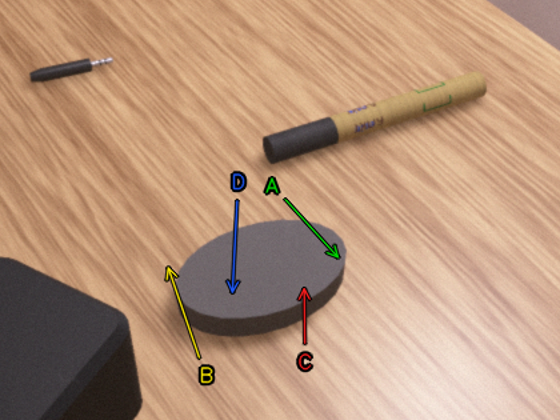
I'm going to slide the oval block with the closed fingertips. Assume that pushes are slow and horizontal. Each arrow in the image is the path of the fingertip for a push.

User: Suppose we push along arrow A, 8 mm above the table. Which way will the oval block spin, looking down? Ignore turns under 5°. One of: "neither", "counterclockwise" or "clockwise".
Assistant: clockwise
